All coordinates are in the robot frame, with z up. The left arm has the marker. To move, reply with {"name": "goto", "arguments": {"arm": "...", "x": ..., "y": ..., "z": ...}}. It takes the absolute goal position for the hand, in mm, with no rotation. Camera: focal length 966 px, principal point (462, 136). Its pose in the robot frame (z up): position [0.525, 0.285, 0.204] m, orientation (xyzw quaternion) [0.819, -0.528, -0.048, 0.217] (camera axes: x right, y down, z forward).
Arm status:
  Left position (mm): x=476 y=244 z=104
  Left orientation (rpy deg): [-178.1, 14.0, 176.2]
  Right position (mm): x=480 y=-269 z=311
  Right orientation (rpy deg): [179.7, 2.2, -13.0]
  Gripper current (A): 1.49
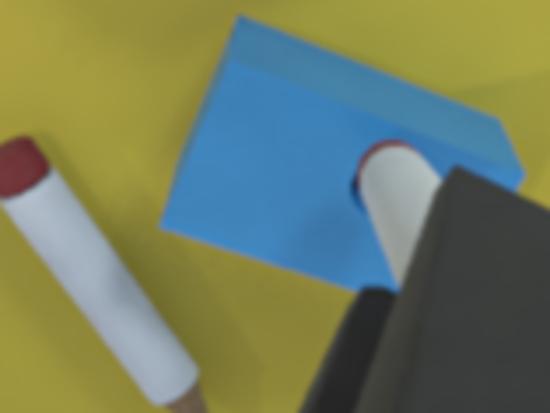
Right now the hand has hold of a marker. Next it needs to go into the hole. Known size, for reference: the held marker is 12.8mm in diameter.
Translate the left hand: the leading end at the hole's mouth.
{"name": "goto", "arguments": {"arm": "left", "x": 468, "y": 240, "z": 92}}
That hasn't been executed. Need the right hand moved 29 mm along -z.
{"name": "goto", "arguments": {"arm": "right", "x": 480, "y": -269, "z": 282}}
